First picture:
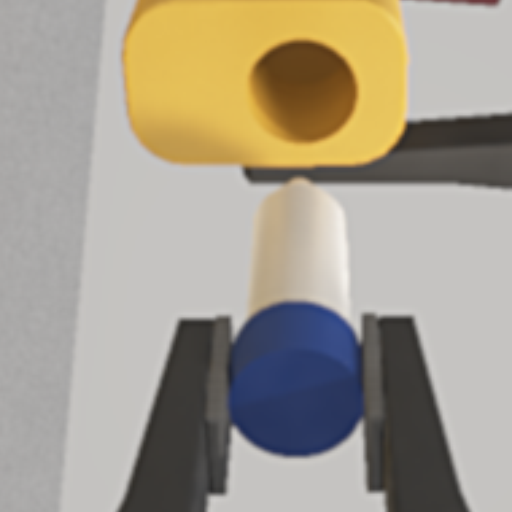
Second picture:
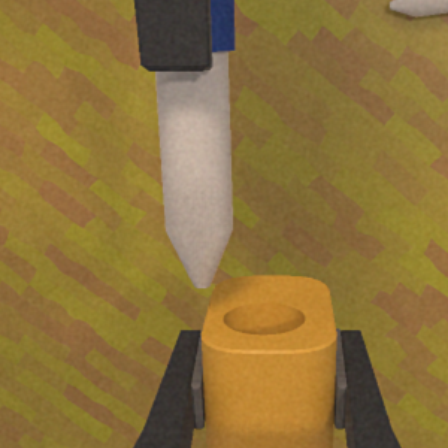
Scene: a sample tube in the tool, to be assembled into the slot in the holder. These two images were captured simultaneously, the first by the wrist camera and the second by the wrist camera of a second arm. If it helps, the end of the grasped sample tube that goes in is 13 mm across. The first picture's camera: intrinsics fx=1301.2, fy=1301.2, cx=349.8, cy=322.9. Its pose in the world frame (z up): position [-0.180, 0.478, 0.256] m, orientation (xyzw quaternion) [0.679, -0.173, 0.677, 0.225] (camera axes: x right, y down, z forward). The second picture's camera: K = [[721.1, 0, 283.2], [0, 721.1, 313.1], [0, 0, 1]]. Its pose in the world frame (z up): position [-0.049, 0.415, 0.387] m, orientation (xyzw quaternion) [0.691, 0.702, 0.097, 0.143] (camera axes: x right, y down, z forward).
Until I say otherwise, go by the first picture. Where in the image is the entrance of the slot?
[302, 92]

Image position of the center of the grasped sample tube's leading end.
[299, 188]

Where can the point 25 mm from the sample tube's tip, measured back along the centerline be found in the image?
[298, 274]

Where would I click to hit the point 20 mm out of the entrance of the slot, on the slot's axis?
[301, 151]

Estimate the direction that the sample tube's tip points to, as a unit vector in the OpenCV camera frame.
[-0.03, -0.54, 0.84]

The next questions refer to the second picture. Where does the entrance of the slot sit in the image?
[264, 318]

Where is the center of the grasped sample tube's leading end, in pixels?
[202, 285]

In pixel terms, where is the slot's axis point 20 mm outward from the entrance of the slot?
[263, 221]

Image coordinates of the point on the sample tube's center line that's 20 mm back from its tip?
[197, 185]

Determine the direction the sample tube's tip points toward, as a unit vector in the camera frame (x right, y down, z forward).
[0.00, 0.92, 0.38]

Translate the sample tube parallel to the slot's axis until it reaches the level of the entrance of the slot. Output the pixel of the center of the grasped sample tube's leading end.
[203, 317]

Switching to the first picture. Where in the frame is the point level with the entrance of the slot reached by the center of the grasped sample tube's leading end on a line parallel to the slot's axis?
[299, 168]

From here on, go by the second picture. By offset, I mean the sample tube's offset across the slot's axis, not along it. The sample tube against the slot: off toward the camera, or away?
away

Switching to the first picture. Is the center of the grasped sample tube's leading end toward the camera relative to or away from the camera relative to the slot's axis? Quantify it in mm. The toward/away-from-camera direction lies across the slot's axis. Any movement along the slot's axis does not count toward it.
12.3 mm away

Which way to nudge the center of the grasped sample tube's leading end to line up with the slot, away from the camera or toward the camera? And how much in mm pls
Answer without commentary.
12.3 mm toward
